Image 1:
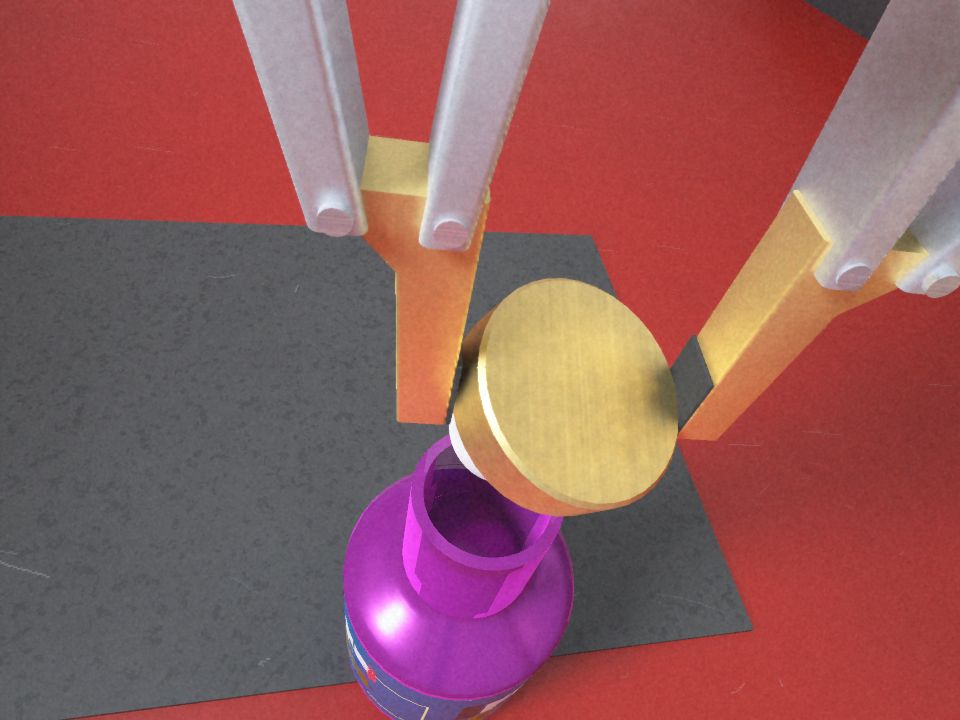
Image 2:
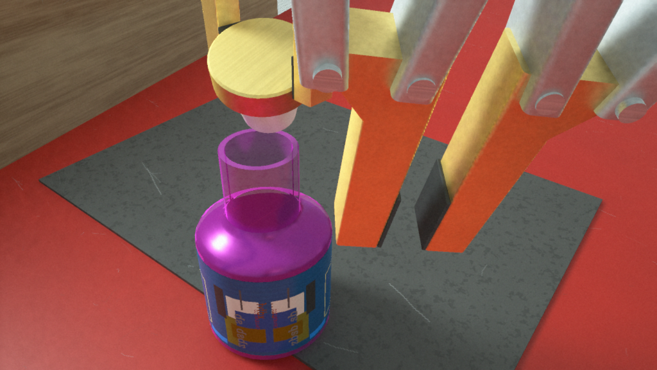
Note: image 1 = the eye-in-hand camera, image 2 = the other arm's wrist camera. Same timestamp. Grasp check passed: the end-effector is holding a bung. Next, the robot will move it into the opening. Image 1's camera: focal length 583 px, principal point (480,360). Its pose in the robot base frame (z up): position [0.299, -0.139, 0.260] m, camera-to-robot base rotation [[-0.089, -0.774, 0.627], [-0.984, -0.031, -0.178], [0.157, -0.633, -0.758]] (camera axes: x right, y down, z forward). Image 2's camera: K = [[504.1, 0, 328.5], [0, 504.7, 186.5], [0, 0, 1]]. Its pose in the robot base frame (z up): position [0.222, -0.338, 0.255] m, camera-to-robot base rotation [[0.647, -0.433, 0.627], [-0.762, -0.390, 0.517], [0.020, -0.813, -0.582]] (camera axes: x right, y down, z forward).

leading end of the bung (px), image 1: (497,430)
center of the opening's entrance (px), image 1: (488,493)
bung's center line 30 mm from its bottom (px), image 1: (562,398)
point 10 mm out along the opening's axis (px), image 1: (495,474)
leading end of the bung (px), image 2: (269,111)
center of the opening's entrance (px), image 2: (258,147)
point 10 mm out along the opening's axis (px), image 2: (257,130)
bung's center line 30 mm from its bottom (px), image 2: (264,69)
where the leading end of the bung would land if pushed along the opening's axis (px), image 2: (271,141)
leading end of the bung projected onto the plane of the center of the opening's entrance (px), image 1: (485,463)
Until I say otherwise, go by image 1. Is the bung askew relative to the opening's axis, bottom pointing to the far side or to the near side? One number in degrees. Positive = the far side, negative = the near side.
11.7
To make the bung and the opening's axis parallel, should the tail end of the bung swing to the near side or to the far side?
far side
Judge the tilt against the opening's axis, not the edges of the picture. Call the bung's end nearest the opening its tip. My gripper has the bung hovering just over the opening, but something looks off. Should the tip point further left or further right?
Further right.
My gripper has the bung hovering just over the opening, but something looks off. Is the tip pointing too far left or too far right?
Too far left.
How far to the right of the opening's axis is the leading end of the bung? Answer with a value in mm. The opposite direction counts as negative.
-3
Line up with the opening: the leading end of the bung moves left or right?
right
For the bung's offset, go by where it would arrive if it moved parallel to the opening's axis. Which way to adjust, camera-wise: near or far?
Near.
